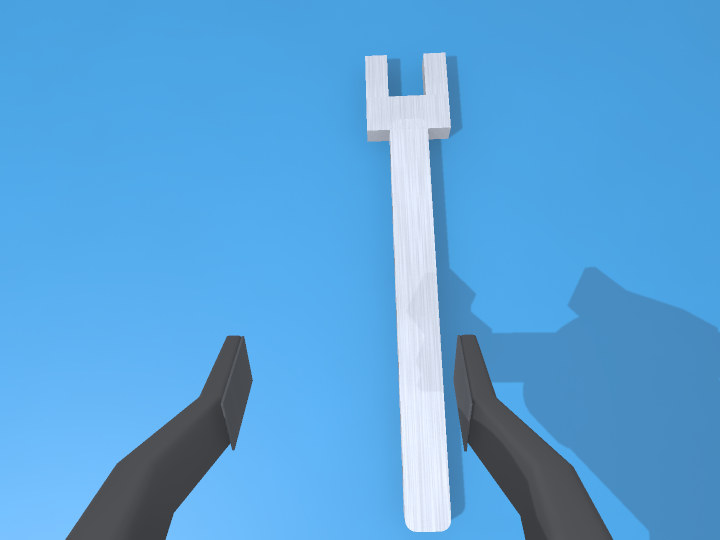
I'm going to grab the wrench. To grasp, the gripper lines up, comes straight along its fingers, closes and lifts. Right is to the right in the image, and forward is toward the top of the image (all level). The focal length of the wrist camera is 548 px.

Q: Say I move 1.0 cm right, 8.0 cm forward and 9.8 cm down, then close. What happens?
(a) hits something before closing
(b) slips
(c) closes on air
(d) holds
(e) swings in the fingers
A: d

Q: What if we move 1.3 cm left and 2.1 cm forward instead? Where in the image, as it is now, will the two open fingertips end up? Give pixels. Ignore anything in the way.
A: [213, 295] and [412, 294]

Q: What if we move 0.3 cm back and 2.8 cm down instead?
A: [266, 375] and [445, 375]

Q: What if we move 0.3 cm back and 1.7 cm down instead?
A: [260, 372] and [449, 372]

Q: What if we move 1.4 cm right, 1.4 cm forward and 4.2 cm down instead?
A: [311, 334] and [476, 333]
